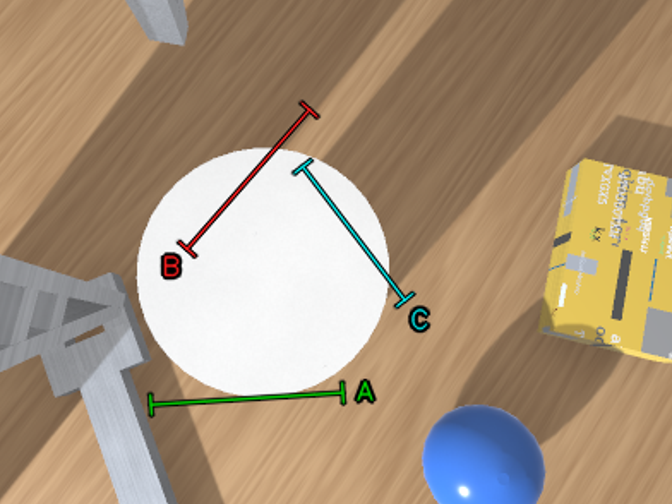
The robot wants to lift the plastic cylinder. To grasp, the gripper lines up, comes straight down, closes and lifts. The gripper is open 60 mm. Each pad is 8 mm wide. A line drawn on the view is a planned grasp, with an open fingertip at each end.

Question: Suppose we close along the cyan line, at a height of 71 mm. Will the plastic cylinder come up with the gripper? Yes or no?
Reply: No
